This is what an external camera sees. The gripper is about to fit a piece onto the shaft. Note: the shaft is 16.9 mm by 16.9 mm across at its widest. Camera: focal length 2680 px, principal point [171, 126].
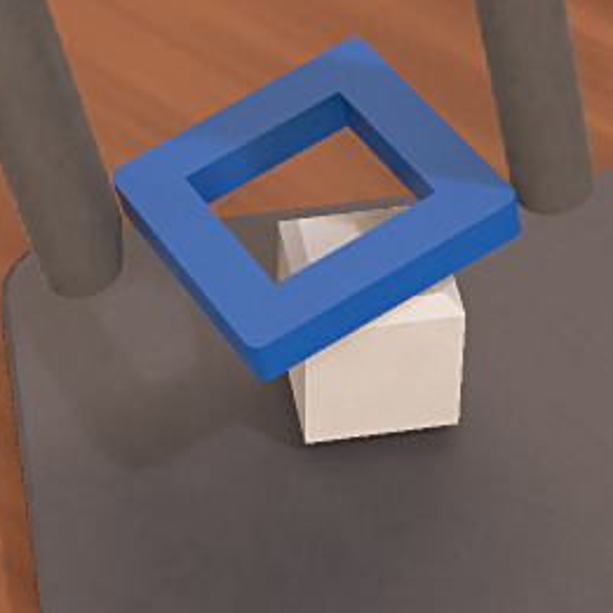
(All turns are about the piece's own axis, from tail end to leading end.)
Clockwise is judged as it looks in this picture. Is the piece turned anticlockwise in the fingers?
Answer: yes

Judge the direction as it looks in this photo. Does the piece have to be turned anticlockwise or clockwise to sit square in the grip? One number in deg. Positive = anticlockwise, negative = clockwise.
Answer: -27.0

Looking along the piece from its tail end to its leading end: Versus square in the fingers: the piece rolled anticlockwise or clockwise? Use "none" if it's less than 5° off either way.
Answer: anticlockwise
